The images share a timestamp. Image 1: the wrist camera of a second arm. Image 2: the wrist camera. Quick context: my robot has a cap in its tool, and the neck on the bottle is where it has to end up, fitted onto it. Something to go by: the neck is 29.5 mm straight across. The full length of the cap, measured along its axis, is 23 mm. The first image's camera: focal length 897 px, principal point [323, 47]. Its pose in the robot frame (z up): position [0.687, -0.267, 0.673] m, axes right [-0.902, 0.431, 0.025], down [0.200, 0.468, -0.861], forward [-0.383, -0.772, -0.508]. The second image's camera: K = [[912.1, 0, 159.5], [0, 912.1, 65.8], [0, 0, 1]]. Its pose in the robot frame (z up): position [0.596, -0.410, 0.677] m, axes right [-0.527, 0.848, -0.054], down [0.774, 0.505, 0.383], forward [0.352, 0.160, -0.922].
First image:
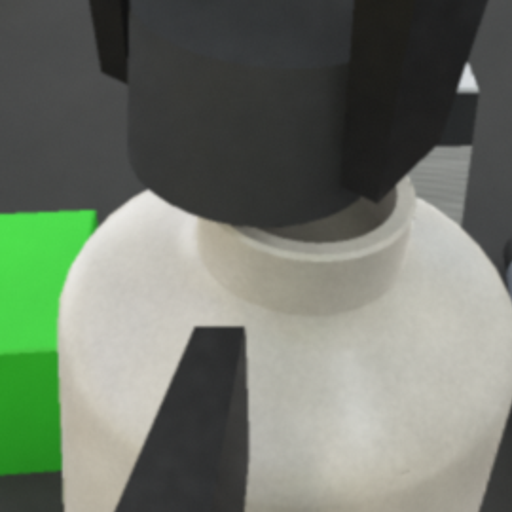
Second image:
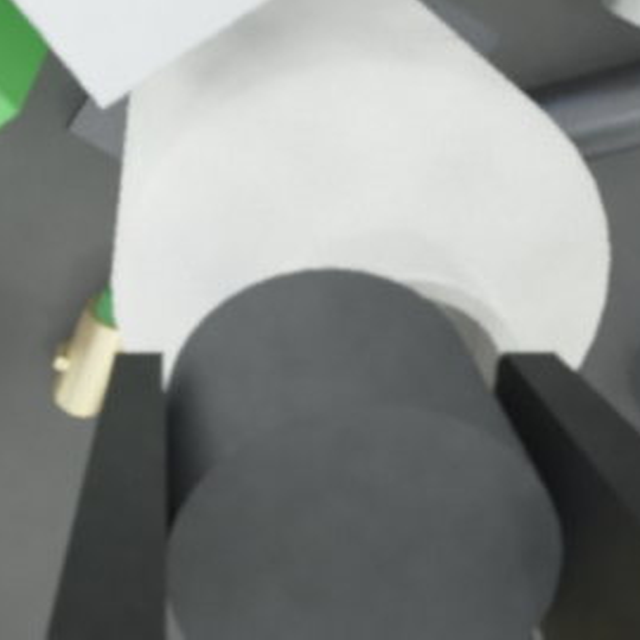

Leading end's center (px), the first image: [254, 148]
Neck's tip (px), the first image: [309, 183]
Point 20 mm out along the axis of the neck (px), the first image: [325, 54]
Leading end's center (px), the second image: [319, 403]
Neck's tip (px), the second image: [397, 389]
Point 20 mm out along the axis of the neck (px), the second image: [450, 529]
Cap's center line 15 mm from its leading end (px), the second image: [345, 505]
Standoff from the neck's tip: 1.9 mm
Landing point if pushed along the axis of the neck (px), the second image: [316, 392]
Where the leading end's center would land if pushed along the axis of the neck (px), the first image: [253, 158]
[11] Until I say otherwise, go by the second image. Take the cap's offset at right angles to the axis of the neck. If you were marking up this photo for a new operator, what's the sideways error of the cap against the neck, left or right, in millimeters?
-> Left, 8.8 mm
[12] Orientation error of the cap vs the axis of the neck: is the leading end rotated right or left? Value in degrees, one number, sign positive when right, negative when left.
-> 0
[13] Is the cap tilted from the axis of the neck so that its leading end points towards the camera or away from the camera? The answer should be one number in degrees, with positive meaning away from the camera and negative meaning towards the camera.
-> 0
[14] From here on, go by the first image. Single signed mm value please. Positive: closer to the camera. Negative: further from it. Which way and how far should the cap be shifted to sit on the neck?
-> 4.3
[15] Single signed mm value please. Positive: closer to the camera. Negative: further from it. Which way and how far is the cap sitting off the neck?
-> -4.3
